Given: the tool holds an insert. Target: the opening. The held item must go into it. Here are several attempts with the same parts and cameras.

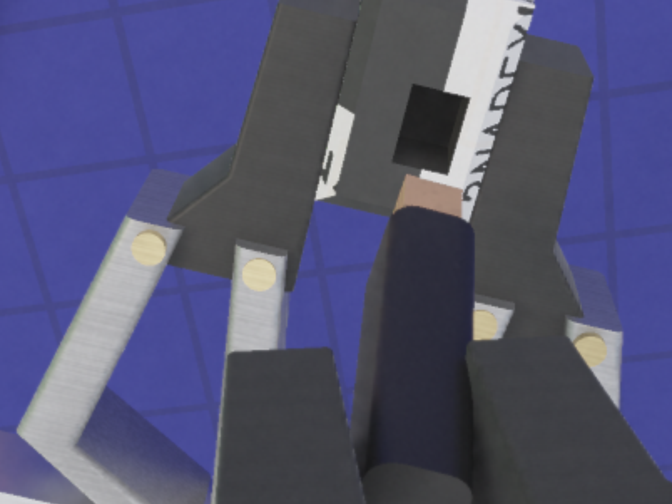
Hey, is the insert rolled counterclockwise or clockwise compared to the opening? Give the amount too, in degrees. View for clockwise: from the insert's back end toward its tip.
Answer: Clockwise, 2.4°
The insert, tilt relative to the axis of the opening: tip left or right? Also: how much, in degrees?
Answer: Right, 1.0°
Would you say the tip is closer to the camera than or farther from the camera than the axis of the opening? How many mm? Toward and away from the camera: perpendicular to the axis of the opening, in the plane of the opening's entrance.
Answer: Farther, 4 mm
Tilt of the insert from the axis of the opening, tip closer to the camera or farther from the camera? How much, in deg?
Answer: Closer, 9.8°
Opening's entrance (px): (430, 130)

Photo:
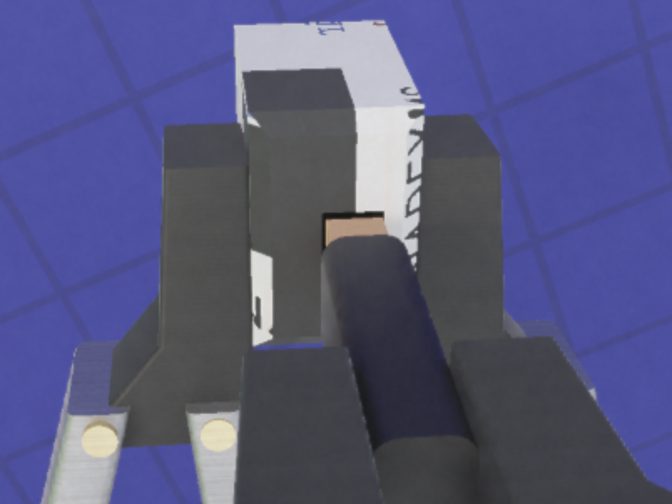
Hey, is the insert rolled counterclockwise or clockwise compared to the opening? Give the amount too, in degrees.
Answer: 0.0°
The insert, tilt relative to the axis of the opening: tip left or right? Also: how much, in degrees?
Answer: 0.0°
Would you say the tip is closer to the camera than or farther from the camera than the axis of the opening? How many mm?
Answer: 0 mm
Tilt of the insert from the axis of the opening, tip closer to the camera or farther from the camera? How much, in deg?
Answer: 0.0°
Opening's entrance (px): (352, 252)

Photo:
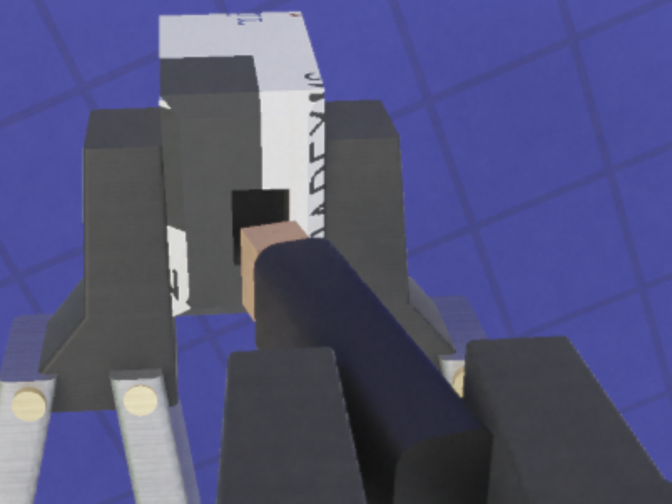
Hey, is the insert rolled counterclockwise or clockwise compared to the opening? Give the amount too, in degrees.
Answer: 0.0°
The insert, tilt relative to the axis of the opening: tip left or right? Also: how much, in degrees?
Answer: Left, 14.3°
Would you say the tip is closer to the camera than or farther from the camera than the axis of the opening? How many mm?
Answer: Closer, 2 mm
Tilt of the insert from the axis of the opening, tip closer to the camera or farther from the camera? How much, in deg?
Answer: Closer, 2.2°
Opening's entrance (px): (261, 227)

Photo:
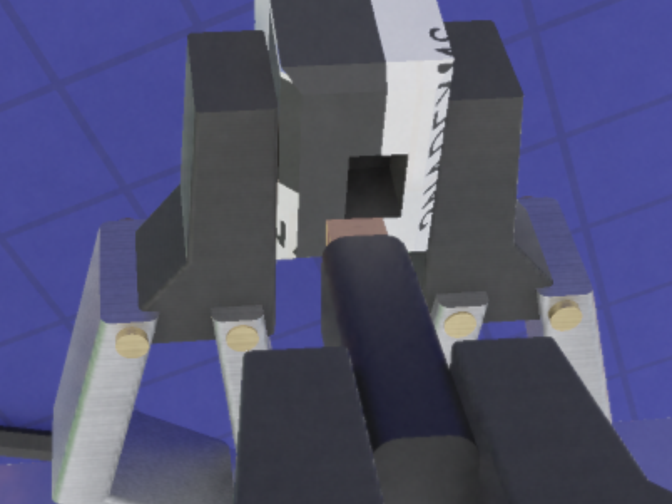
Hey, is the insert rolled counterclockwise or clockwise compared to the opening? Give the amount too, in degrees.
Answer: 0.0°
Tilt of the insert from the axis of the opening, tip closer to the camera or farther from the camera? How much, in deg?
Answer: Farther, 17.8°
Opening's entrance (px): (375, 188)

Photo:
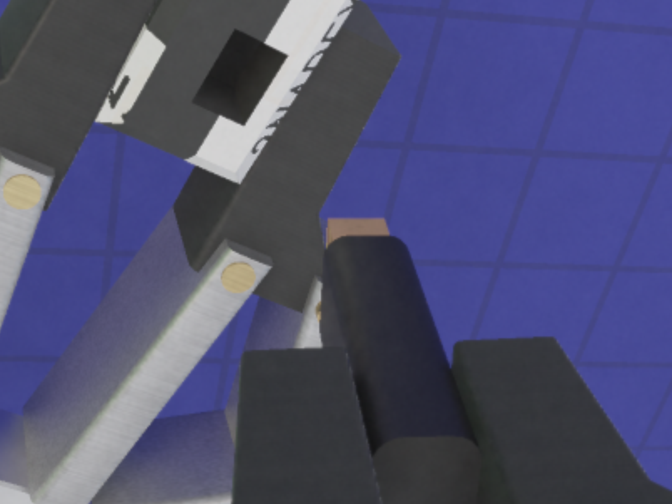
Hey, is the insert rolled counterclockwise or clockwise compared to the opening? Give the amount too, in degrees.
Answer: Counterclockwise, 28.4°
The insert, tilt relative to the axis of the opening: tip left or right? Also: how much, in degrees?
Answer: Right, 1.9°
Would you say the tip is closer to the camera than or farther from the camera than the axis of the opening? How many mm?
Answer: Farther, 19 mm
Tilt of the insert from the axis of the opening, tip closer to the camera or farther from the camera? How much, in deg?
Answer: Farther, 10.2°
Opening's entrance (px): (239, 78)
